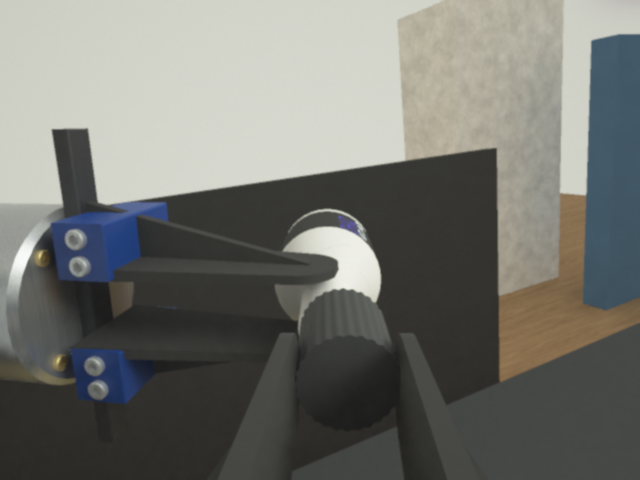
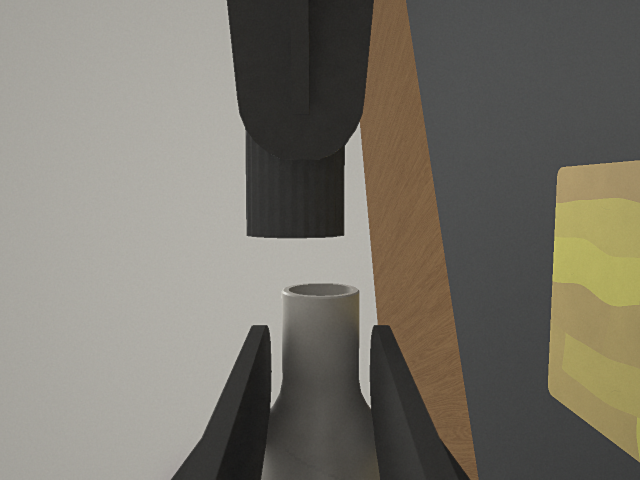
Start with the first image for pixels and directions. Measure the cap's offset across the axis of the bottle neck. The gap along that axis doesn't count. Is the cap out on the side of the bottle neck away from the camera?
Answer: No

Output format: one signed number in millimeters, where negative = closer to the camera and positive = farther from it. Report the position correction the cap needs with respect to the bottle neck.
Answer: 5

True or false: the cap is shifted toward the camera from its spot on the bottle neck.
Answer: True

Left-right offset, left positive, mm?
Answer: -4 mm

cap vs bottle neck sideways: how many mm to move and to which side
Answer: 4 mm, left
